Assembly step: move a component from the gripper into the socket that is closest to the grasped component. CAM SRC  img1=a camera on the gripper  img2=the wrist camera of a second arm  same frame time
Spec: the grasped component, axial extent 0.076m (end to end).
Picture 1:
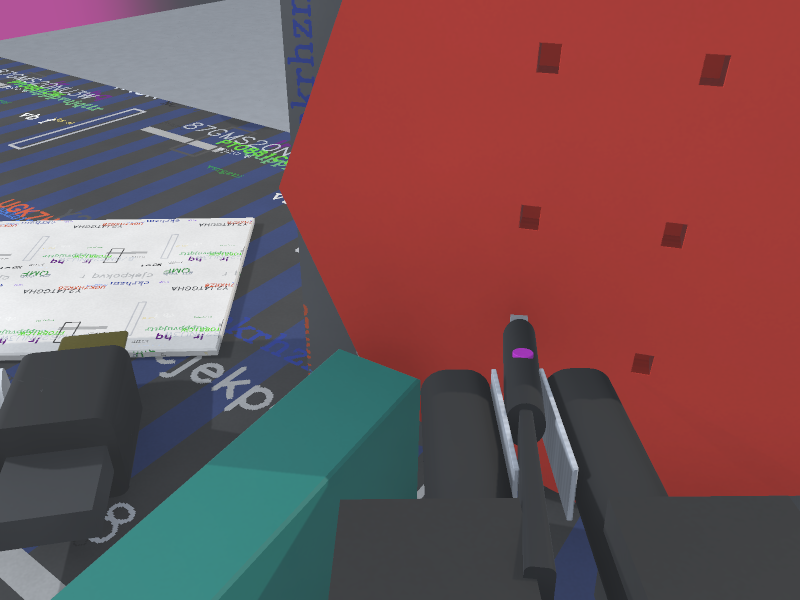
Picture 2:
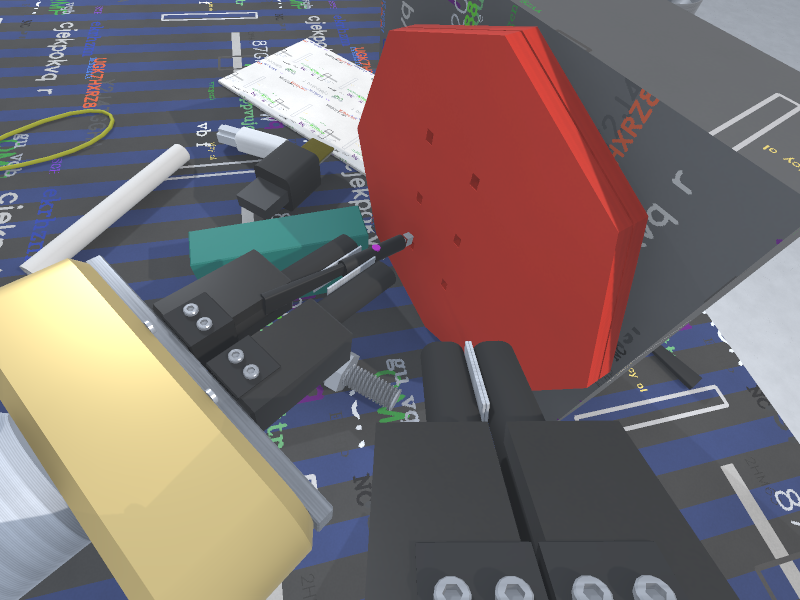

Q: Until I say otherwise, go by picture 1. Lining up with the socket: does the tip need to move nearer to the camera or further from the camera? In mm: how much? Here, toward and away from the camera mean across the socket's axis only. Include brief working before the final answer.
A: Picture 1: tip at [518, 324], socket at [514, 343]
Picture 2: tip at [410, 237], socket at [411, 244]
Let g be the gap along the axis, d the offset away from picture 1's camera, and s the offset to the right in picture 1
s ≈ -0.2 mm
In picture 1 it looks -4.0 mm out along the axis: 0.58 g + 0.82 d = -4.0
In picture 2 it looks -0.7 mm out along the axis: 0.9 g + 0.38 d - 0.2 s = -0.7
Solving: g = 1.8 mm, d = -6.1 mm
Answer: 6.1 mm further
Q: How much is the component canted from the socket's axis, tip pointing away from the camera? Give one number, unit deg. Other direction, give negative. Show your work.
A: If it were straight, the component would be seen about 34° from end-on
It's seen about 24° from end-on
Its tail end leans 34 - 24 = 10° nearer to the camera, so its tip points further from the camera
Answer: 10
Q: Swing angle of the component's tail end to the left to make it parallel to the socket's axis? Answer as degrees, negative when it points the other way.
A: 7
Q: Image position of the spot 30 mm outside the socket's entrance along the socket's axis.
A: [493, 435]
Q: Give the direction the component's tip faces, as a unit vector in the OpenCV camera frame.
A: [0.13, -0.37, 0.92]
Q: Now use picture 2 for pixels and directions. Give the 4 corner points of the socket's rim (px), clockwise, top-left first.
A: [409, 238], [414, 243], [413, 250], [408, 245]
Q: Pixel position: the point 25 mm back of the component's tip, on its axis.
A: [369, 256]
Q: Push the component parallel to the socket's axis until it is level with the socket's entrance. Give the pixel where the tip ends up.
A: [413, 236]
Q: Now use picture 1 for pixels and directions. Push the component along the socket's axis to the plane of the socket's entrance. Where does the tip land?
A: [519, 320]
